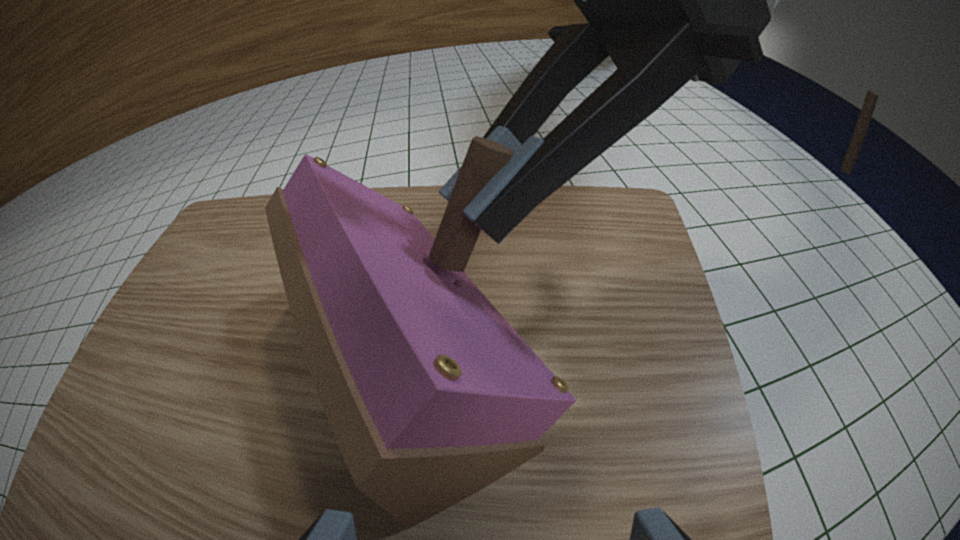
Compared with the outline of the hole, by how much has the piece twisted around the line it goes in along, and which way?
Clockwise, 12°.
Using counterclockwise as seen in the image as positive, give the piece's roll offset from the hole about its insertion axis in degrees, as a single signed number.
-12
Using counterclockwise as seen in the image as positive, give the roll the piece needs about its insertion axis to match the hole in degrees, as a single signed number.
12
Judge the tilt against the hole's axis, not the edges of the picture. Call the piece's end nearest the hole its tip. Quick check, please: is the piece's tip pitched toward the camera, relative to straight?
No
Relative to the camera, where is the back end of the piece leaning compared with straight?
Toward the camera
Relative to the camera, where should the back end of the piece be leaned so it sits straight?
Away from the camera
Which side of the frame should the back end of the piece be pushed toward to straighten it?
Right
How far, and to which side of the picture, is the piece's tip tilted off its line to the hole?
14° to the right
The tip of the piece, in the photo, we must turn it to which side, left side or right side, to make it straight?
left
